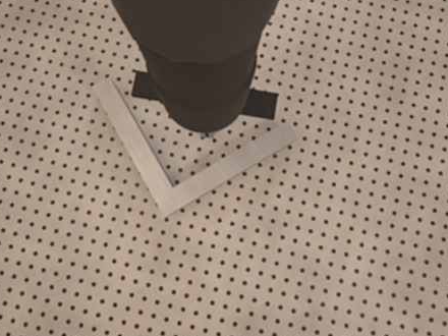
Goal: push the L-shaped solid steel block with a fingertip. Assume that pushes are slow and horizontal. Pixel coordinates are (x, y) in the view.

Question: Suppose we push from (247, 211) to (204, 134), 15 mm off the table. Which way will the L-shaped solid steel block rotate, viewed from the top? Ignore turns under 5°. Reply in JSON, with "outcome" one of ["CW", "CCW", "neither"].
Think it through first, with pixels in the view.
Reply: In the view, it goes mostly up.
The center of mass is at (183, 155).
The push's line passes right of the center of mass.
Pushing up, right of the center of mass, turns it counterclockwise.
Answer: {"outcome": "CCW"}
